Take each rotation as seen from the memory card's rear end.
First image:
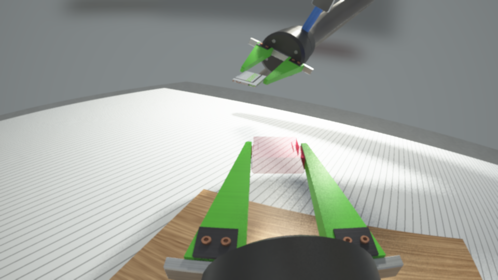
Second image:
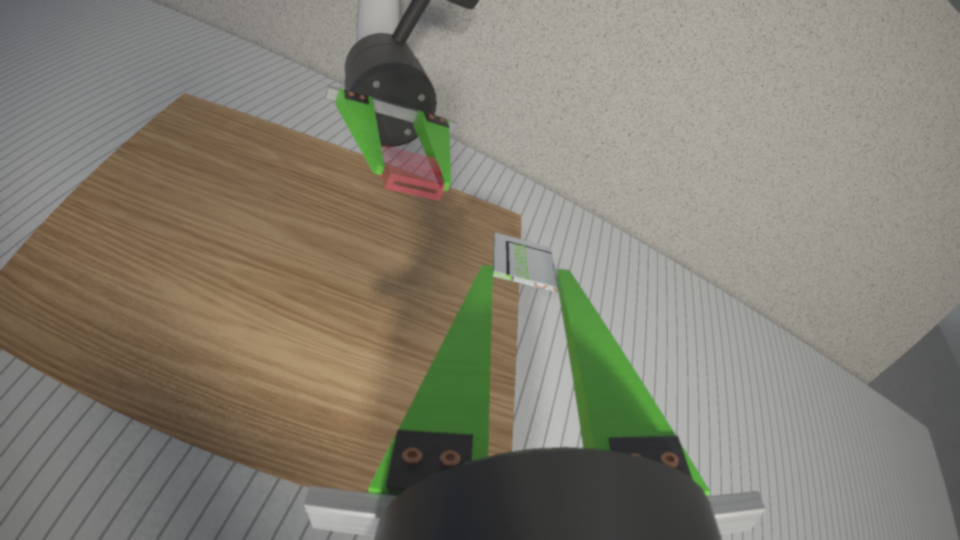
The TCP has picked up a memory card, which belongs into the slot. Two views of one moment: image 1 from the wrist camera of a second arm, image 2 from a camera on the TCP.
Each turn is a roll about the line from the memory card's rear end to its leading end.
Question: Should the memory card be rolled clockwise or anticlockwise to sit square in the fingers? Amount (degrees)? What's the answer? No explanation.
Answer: 13 degrees anticlockwise
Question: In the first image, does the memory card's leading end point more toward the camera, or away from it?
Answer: Toward
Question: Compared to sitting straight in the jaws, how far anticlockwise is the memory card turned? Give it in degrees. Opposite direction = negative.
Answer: -13
